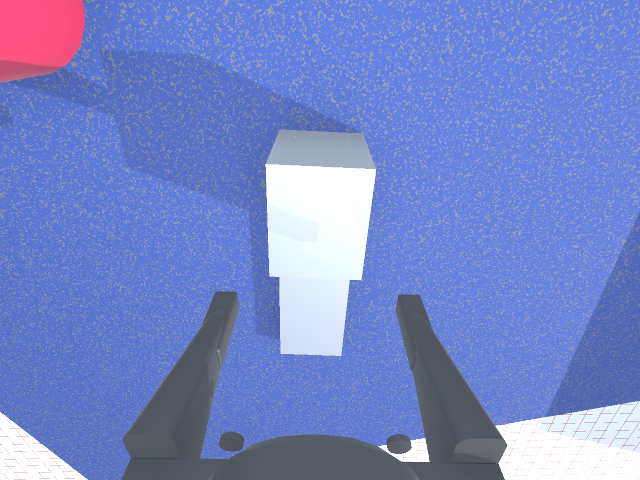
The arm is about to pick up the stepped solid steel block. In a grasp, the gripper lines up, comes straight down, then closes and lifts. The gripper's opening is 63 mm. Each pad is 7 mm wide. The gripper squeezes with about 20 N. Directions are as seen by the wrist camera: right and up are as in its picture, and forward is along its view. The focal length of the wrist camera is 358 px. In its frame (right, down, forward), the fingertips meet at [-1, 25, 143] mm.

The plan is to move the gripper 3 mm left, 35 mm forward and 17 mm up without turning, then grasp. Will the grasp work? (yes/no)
yes

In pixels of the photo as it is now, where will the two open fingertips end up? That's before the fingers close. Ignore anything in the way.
[248, 254] and [374, 256]

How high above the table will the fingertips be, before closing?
42 mm

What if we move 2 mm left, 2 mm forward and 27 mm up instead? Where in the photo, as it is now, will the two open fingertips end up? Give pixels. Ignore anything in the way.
[235, 233] and [391, 235]

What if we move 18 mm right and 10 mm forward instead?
[285, 296] and [432, 299]

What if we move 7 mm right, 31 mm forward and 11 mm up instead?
[267, 266] and [396, 268]

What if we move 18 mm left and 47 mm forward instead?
[225, 285] and [344, 287]
